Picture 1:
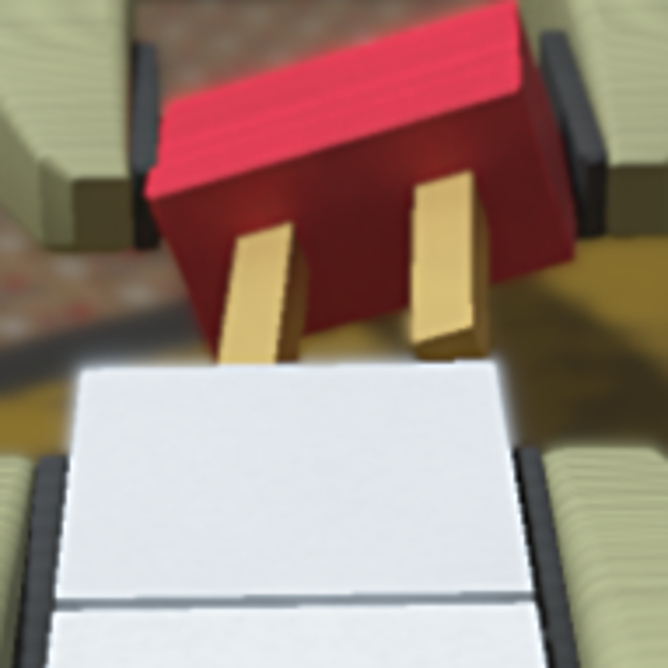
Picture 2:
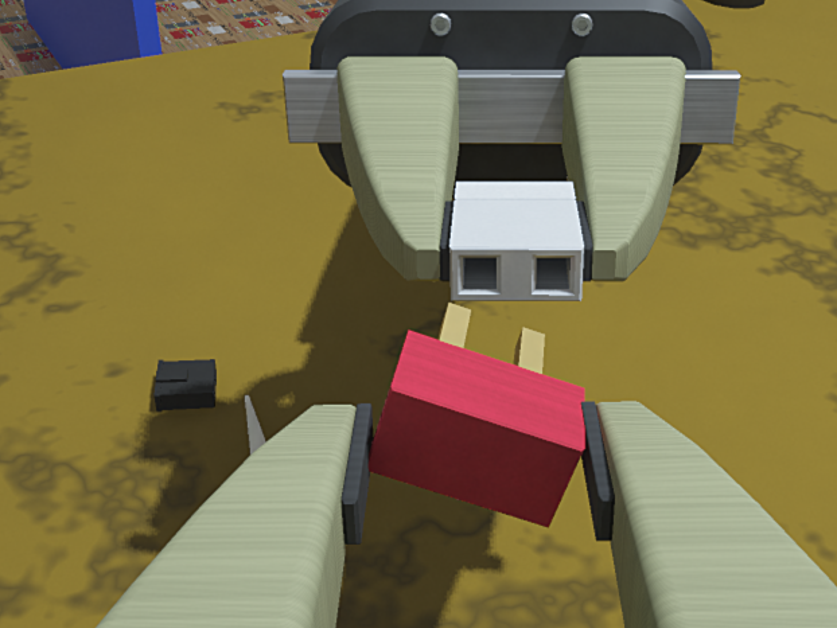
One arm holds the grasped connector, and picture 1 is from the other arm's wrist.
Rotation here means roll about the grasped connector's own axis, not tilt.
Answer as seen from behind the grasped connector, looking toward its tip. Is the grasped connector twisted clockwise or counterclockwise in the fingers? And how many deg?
18° clockwise
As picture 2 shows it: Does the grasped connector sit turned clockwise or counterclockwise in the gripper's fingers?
clockwise
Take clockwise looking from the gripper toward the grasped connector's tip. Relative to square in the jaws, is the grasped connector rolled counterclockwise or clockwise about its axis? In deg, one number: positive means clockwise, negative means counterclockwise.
18
